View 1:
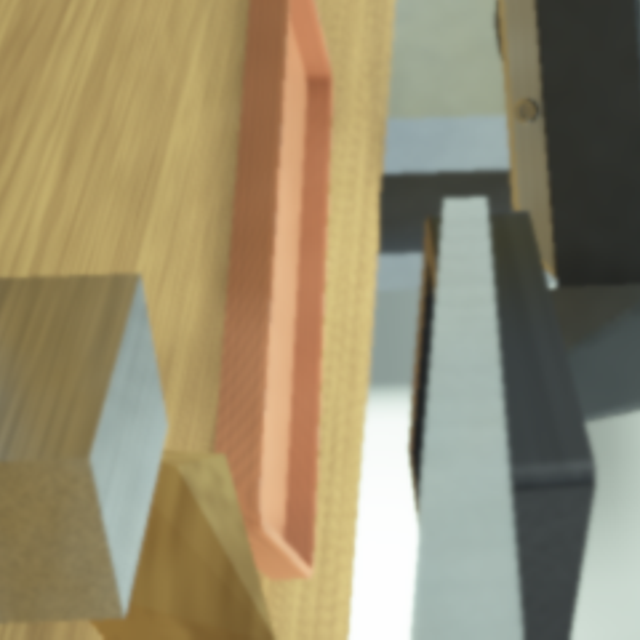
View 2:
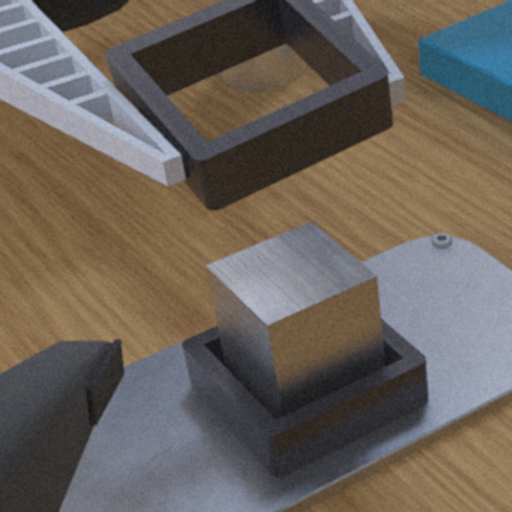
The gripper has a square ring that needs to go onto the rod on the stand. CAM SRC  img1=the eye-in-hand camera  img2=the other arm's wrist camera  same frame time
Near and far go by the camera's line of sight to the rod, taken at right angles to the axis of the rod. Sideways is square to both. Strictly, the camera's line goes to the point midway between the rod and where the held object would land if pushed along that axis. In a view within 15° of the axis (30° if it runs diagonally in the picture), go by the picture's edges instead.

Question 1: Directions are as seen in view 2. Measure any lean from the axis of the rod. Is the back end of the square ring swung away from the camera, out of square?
No
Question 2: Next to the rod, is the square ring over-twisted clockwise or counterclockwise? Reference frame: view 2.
clockwise
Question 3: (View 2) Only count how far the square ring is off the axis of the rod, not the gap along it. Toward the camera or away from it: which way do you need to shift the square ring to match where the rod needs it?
Toward
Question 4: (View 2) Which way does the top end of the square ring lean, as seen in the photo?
Left
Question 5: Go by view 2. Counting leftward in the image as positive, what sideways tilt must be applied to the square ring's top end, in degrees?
-3°
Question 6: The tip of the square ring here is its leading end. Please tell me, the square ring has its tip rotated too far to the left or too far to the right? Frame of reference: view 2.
Too far to the right.
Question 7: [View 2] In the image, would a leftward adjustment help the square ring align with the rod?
No
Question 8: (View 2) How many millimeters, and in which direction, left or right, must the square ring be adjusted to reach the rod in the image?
2 mm, right
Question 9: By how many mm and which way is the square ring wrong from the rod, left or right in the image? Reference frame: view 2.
2 mm left
